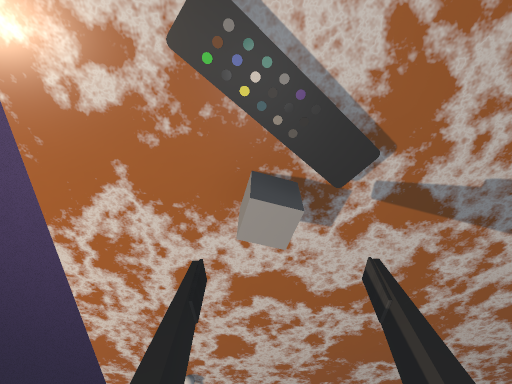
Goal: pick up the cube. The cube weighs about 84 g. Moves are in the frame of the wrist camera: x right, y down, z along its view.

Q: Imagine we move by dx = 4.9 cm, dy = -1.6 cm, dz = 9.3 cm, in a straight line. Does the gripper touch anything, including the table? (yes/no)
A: yes

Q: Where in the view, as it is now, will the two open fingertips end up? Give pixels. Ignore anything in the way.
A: (280, 219) and (374, 218)

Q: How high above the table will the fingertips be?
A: 2.9 cm

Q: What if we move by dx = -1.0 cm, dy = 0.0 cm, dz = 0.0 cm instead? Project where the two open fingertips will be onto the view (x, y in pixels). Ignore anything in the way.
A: (186, 269) and (345, 268)

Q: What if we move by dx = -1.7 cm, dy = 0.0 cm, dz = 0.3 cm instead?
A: (174, 267) and (329, 265)
